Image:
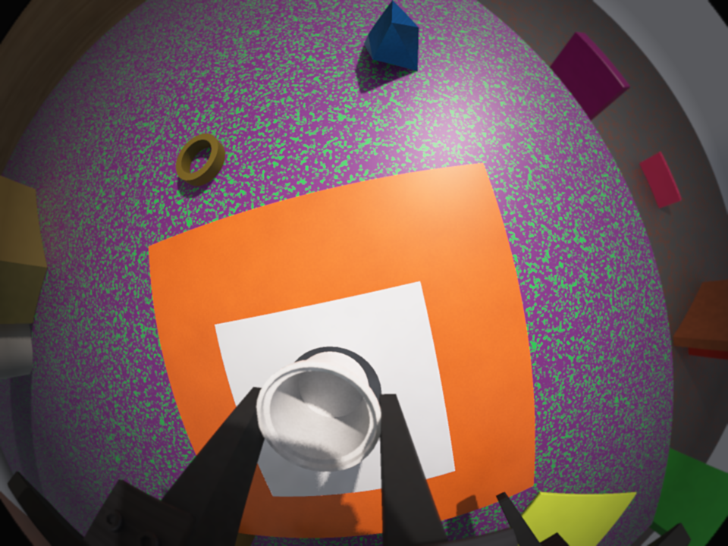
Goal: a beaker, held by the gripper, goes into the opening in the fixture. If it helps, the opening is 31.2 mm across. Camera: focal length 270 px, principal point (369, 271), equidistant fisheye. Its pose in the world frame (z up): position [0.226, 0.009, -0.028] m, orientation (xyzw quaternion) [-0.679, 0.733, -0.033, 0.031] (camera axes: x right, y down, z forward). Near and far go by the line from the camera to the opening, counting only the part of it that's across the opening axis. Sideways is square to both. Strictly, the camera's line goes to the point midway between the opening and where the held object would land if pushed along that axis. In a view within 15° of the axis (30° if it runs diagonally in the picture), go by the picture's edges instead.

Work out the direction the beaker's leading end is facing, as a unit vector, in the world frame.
[0.00, 0.00, -1.00]
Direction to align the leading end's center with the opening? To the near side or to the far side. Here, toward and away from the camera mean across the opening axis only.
Far side
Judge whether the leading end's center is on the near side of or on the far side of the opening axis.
Near side
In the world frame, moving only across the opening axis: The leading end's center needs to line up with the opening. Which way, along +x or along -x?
-x
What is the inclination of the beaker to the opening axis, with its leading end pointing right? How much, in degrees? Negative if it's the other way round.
0
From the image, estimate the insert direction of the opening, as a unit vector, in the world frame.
[0.00, 0.00, -1.00]
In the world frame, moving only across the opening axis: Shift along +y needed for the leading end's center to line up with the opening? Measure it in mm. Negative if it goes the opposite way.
0.4
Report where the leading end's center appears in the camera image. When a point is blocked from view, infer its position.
(331, 386)
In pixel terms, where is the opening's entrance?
(332, 393)
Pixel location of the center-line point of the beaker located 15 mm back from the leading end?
(323, 405)
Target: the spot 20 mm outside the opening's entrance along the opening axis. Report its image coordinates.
(321, 420)
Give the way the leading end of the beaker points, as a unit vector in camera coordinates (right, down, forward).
[0.00, 0.09, 1.00]
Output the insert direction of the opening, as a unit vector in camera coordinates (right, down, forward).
[0.00, 0.09, 1.00]
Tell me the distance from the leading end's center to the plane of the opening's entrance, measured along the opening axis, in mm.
1.9
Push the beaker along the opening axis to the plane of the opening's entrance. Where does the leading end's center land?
(332, 384)
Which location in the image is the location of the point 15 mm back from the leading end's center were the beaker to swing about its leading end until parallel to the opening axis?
(323, 405)
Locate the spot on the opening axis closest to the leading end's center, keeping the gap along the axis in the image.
(331, 395)
